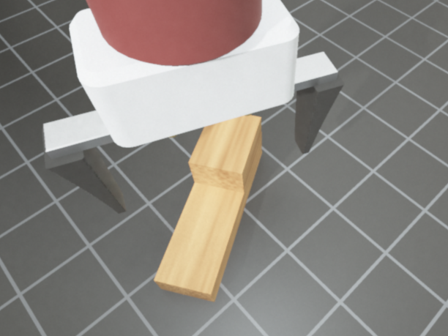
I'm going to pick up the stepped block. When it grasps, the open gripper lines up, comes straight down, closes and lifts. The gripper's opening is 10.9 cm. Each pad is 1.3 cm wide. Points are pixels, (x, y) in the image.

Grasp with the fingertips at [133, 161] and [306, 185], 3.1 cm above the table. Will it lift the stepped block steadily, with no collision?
Yes
